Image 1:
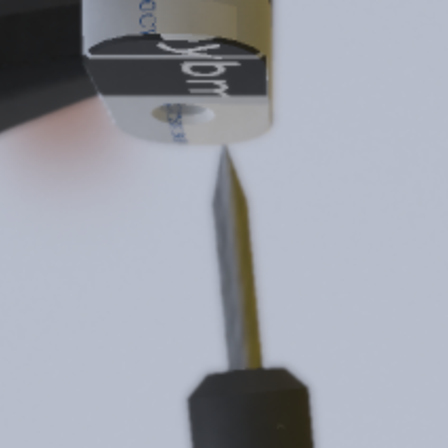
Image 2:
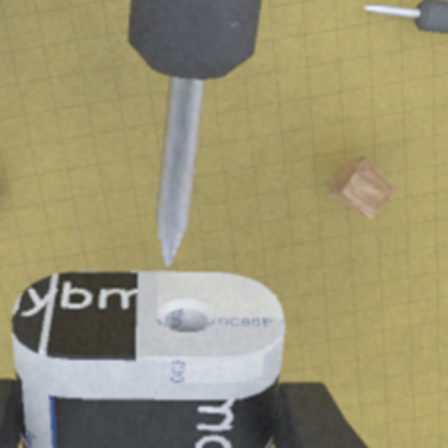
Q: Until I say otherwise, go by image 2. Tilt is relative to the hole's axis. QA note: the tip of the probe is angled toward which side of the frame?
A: Left

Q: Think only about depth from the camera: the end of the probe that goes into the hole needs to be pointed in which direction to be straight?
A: Away from the camera

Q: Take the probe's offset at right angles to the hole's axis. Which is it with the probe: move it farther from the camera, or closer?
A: Move it closer to the camera, 3.6 mm.

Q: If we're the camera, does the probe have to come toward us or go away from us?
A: toward us

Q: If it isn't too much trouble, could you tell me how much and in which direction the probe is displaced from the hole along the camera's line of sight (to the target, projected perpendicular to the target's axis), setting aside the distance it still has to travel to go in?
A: 3.6 mm away from the camera

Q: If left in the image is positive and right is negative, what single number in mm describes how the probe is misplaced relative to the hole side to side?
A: +1.9 mm

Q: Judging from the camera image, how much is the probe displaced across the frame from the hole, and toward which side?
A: 1.9 mm toward the left
